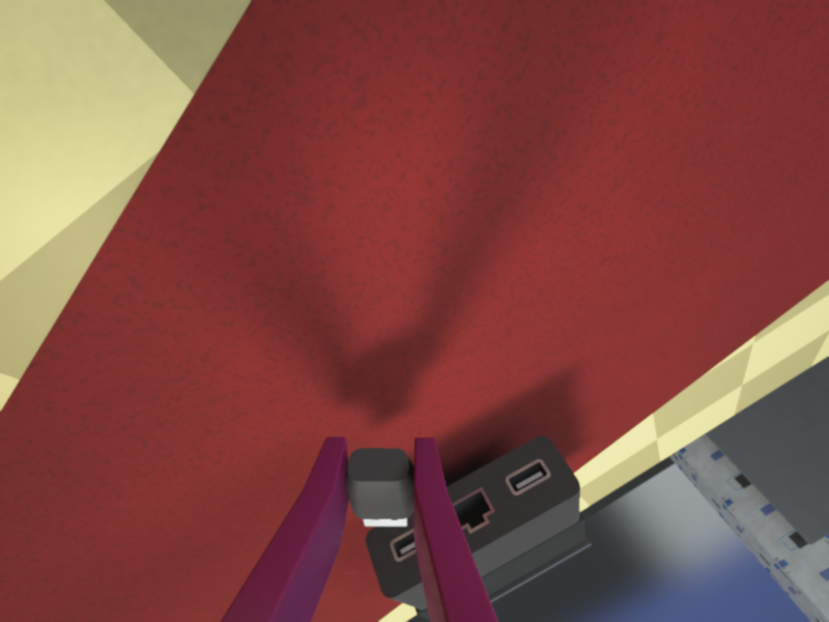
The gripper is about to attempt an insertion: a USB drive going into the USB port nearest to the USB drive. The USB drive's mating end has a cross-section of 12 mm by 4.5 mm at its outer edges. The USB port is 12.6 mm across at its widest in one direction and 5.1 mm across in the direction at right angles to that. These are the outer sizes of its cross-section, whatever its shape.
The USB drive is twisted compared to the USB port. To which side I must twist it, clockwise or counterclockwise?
Counterclockwise

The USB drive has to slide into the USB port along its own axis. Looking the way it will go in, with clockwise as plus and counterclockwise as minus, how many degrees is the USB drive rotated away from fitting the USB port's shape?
+23°

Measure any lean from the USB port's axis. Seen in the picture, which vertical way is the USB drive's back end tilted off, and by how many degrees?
Up, 6°

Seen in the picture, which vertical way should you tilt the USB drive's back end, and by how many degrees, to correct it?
Down, 6°

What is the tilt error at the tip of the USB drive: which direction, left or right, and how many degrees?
Left, 15°

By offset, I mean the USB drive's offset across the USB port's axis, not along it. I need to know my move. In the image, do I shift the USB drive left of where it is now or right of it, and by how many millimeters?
Left of it, 1.5 mm

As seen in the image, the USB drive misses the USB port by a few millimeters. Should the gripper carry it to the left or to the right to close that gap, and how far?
To the left, 1.5 mm
